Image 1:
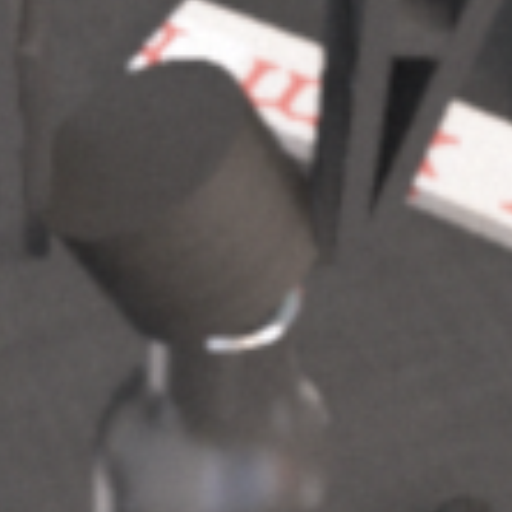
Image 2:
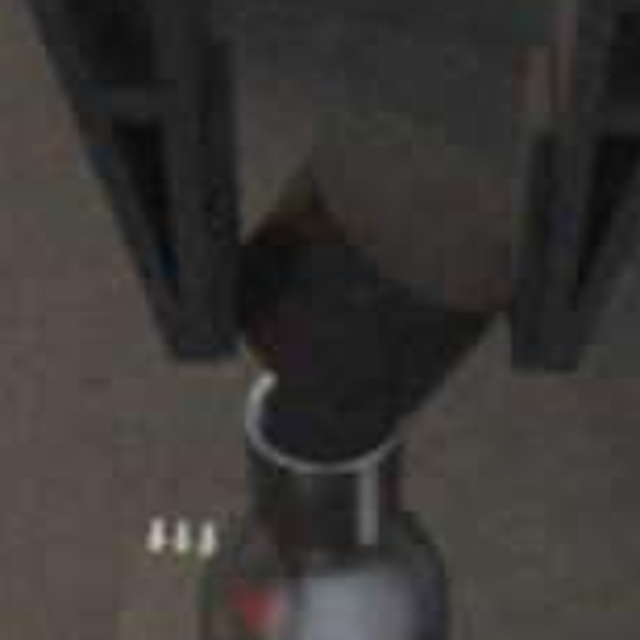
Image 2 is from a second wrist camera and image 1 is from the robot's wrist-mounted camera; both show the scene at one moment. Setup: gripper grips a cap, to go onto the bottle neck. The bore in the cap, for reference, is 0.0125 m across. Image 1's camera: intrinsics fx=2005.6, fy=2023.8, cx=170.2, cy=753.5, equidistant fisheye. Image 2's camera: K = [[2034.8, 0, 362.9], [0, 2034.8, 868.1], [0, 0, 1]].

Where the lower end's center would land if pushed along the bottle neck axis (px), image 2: (330, 388)
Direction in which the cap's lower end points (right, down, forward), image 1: [0.48, 0.44, 0.76]
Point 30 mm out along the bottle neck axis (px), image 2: (325, 58)
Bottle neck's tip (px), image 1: (224, 285)
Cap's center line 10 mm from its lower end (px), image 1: (157, 171)
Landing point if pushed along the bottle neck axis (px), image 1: (219, 306)
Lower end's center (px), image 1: (221, 256)
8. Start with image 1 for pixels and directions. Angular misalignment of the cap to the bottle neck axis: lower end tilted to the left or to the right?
Right
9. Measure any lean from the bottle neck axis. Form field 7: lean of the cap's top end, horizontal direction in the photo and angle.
Left, 29°
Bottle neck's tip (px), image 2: (324, 409)
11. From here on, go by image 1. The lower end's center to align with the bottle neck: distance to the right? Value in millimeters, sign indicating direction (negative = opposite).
0.3
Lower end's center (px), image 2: (331, 331)
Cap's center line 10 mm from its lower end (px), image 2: (402, 238)
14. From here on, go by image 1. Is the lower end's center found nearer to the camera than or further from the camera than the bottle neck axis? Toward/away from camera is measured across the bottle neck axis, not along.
Nearer
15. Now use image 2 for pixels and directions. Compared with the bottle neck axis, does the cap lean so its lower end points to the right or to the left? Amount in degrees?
29 degrees left
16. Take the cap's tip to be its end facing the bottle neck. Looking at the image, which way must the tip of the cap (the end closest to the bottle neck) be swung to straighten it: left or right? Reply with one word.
right
